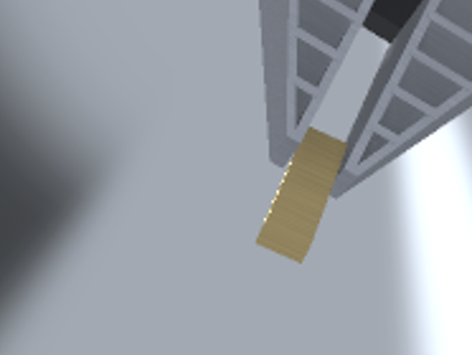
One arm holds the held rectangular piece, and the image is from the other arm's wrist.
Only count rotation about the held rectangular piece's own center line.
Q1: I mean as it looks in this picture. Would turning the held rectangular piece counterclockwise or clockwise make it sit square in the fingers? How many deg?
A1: Clockwise, 6°
